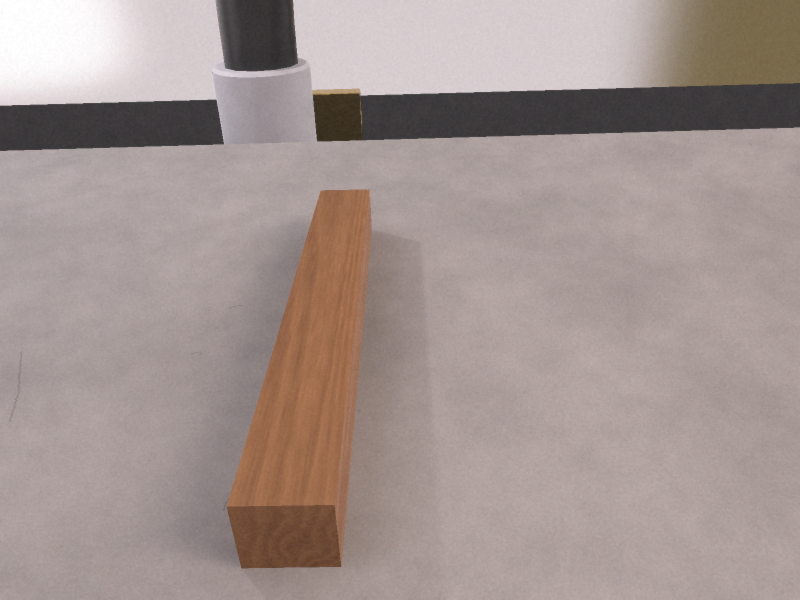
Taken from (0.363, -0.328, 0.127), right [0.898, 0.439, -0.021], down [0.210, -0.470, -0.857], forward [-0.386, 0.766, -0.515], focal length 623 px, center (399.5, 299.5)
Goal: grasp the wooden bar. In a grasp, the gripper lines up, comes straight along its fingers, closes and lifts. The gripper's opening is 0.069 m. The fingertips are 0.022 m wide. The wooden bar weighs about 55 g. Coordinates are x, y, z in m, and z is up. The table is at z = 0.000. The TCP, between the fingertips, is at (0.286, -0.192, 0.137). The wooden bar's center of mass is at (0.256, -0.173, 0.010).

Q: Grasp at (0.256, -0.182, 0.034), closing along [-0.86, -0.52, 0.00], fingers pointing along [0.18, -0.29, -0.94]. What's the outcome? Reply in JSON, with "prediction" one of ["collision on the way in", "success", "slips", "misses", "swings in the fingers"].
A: {"prediction": "misses"}
